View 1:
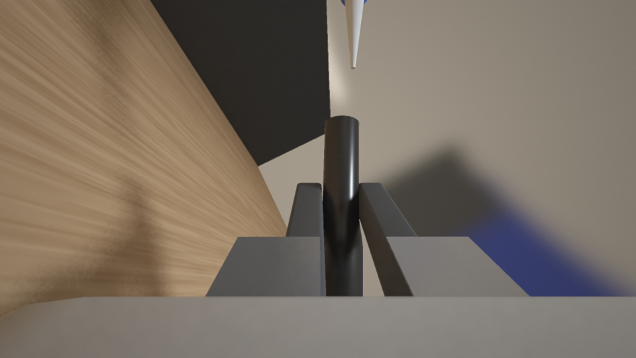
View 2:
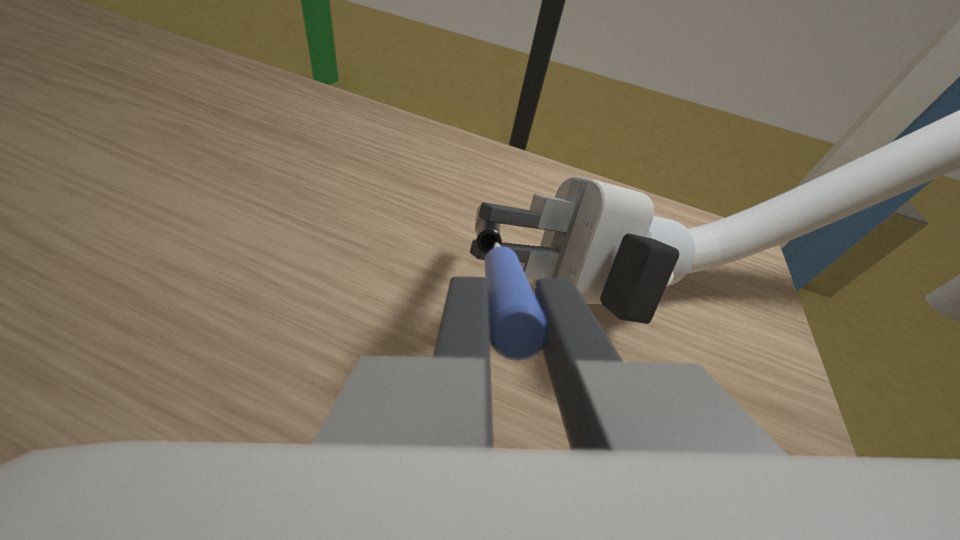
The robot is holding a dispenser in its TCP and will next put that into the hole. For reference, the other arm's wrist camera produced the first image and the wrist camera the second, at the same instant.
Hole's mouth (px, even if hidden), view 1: (342, 122)
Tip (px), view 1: (353, 68)
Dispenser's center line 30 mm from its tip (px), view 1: (354, 5)
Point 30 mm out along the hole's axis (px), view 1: (343, 56)
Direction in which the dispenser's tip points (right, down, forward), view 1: [-0.04, 0.98, -0.18]
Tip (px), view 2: (496, 244)
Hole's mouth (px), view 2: (489, 241)
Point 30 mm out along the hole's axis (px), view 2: (490, 254)
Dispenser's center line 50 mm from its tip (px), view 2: (504, 273)
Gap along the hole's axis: 23.0 mm
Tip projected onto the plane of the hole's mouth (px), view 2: (495, 235)
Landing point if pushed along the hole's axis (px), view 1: (352, 120)
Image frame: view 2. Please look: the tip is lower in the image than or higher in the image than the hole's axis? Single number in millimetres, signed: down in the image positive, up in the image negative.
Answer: -3.3
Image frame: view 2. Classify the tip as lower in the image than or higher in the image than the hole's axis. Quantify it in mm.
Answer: Higher, 3.3 mm
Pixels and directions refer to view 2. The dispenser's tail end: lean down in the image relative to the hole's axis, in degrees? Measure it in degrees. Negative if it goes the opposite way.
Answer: 0
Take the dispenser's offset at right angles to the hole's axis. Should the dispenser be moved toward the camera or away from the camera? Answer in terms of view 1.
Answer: away from the camera
